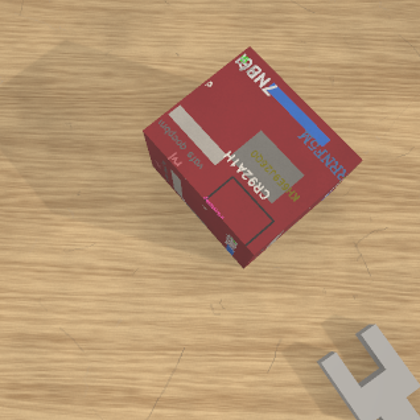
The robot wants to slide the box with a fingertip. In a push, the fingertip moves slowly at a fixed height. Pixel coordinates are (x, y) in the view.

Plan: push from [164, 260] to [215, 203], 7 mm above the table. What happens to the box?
It slides along with almost no turn.
